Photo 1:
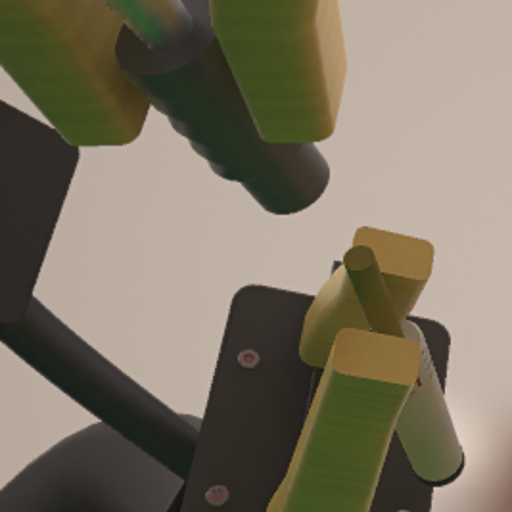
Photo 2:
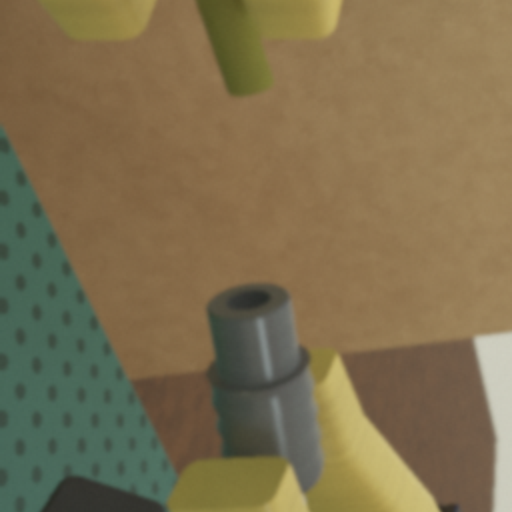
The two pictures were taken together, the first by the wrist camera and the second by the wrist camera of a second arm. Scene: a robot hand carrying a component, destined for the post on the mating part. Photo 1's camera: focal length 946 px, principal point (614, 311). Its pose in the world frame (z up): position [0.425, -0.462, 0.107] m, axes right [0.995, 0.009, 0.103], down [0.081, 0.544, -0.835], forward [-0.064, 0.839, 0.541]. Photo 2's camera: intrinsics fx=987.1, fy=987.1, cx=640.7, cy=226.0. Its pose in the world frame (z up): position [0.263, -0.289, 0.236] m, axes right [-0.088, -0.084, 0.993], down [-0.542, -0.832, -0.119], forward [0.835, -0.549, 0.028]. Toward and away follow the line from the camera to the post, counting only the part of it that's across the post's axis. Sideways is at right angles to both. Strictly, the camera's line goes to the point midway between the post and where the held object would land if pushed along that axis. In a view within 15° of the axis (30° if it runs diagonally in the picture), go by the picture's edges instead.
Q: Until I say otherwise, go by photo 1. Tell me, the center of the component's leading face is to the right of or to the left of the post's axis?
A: Left
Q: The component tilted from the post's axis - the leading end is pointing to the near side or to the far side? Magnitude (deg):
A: 1° to the far side
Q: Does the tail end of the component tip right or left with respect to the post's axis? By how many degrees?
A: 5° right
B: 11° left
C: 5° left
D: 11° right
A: B
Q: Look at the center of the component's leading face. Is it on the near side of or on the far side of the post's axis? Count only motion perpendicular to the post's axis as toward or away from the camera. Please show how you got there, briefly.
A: Photo 1: leading end at (293, 182), post at (358, 258)
Photo 2: leading end at (248, 300), post at (251, 86)
Let g be the gap along the axis, d the offset away from photo 1's camera, and s the offset to the right in photo 1
s ≈ -4.5 mm
In photo 1 it looks 12.4 mm out along the axis: 0.63 g + 0.77 d + 0.02 s = 12.4
In photo 2 it looks 26.7 mm out along the axis: 0.93 g + 0.29 d - 0.22 s = 26.7
Solving: g = 30.3 mm, d = -8.6 mm
So: Near side
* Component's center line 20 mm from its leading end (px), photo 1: (213, 85)
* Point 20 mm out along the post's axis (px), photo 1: (327, 178)
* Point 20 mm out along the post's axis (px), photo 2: (299, 229)
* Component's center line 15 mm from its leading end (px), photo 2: (264, 394)
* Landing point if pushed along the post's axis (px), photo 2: (167, 93)
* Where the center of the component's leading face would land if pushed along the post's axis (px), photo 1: (348, 307)
